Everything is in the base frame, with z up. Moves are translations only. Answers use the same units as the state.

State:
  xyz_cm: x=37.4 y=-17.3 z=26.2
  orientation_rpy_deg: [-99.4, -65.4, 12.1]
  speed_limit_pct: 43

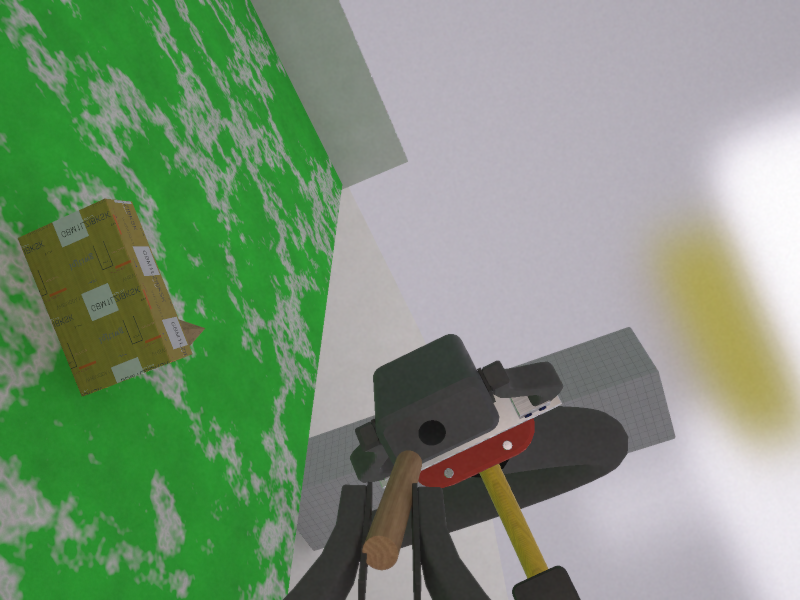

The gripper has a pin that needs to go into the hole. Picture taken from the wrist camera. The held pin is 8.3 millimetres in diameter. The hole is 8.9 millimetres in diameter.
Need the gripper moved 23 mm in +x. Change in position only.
x=2.3 y=0.0 z=0.0
